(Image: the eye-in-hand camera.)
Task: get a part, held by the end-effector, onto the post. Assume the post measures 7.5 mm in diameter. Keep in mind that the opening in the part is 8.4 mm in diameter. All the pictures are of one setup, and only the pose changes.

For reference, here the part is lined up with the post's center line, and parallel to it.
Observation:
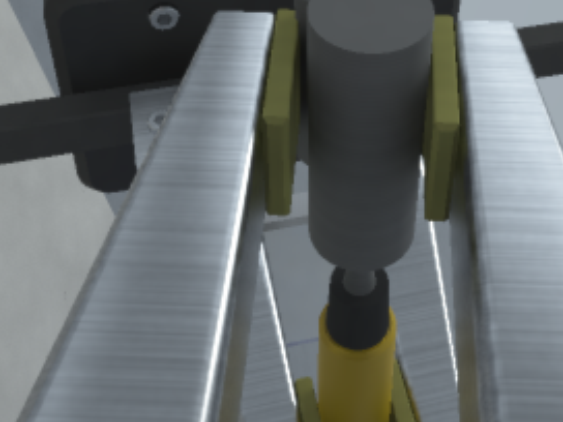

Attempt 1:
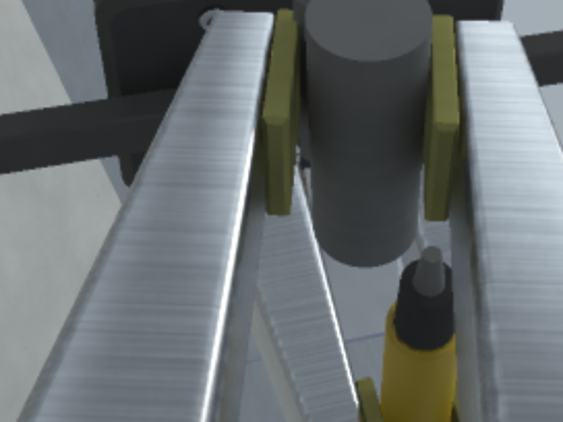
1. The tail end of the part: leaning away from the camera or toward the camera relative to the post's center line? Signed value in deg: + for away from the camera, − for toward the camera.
-3
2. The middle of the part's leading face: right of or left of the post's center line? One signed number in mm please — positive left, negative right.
+8
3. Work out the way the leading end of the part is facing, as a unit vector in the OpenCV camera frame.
[-0.02, 0.77, 0.63]
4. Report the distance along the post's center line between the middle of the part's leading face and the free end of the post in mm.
5 mm

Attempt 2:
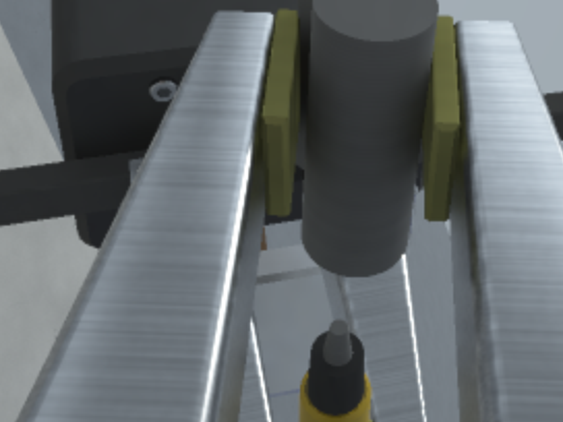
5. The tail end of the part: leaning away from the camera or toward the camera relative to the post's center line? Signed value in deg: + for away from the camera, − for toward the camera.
+2
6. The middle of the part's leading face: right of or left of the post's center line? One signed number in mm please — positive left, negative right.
-1
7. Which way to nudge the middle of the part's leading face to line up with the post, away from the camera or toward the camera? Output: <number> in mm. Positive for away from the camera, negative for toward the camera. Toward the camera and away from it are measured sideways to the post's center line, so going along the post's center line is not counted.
+4
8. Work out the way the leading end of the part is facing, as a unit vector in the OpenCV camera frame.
[-0.07, 0.84, 0.54]
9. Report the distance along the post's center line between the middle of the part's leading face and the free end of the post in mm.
22 mm

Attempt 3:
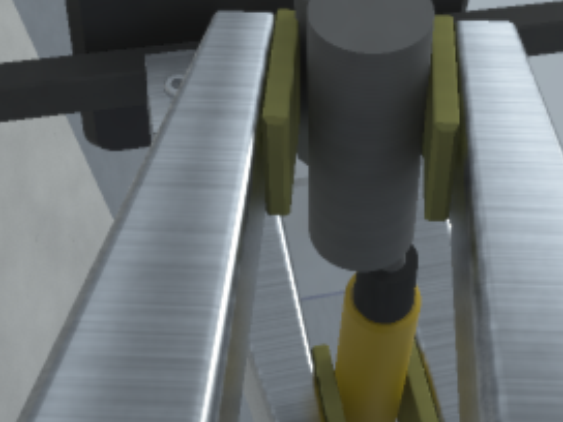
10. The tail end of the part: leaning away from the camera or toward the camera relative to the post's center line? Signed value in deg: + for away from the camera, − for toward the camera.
+2
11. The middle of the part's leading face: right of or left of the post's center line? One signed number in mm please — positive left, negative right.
+4
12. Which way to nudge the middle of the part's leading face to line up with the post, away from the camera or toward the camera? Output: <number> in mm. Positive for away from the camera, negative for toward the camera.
+3
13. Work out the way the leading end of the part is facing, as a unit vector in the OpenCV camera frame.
[-0.04, 0.80, 0.60]
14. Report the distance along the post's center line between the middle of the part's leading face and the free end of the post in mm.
3 mm

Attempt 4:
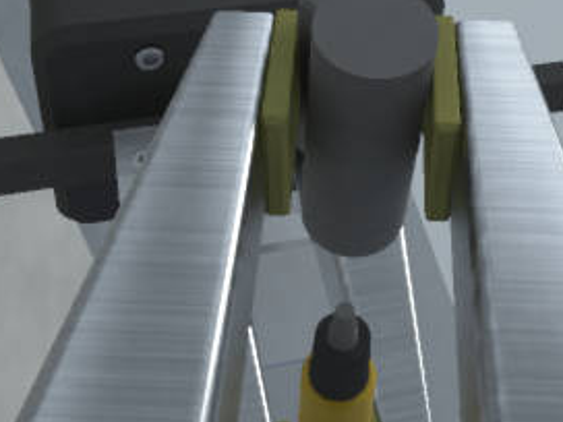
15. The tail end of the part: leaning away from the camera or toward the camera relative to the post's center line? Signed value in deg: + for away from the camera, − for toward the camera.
-8
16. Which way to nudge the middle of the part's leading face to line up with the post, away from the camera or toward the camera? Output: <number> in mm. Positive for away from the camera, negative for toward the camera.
-4
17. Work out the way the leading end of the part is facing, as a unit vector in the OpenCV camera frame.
[-0.08, 0.71, 0.70]
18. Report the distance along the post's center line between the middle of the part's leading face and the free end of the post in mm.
13 mm

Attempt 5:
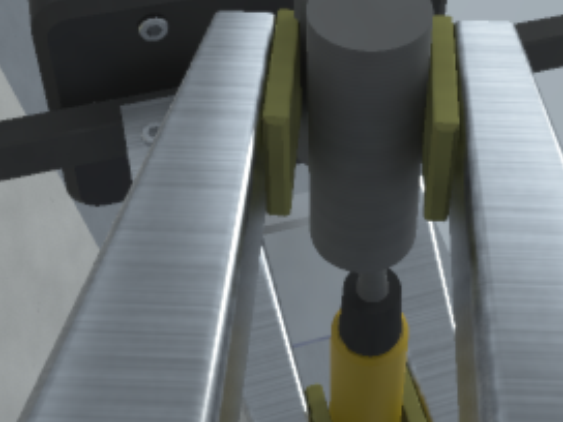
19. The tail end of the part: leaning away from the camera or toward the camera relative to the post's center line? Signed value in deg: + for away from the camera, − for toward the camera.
+1
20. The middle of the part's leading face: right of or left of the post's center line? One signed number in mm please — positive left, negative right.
+1
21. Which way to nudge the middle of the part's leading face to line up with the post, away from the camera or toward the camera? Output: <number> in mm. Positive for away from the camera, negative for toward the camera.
0
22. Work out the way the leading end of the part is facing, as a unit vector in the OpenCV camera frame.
[-0.03, 0.81, 0.59]
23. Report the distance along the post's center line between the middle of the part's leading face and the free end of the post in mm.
5 mm

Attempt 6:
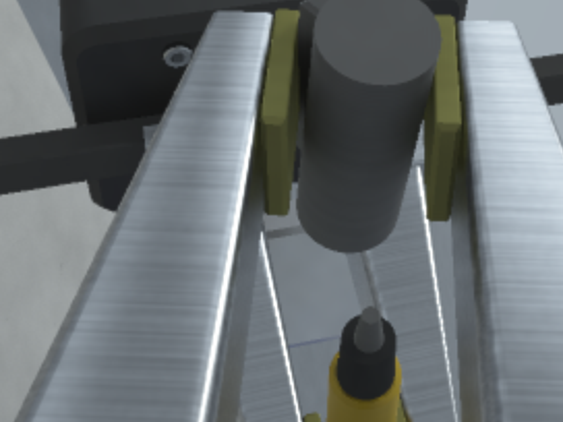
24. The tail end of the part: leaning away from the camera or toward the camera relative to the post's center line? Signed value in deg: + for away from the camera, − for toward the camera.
-7
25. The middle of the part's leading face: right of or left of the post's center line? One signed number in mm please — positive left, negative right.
+4
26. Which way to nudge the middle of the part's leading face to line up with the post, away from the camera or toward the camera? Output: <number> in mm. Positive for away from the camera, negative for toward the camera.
-3
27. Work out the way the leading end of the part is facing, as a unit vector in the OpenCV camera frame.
[-0.11, 0.68, 0.72]
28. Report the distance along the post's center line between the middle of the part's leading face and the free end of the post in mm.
16 mm

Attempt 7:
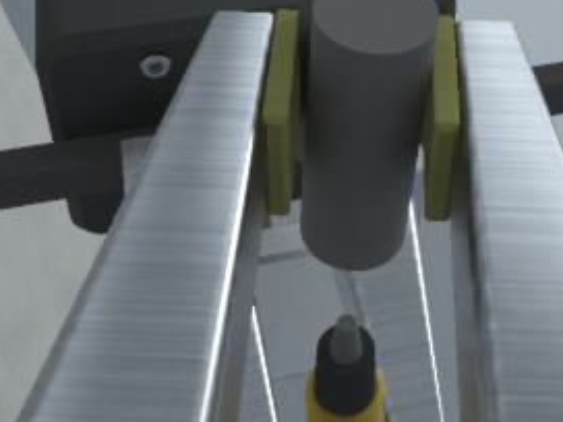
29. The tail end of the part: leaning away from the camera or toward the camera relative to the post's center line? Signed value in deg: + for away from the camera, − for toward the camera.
0
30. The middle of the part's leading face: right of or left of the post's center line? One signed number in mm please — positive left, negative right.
0
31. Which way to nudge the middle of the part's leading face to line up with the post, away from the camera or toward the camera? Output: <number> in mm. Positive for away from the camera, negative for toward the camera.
-4
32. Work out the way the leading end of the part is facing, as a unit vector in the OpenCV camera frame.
[-0.08, 0.79, 0.60]
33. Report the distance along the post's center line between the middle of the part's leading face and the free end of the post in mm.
11 mm
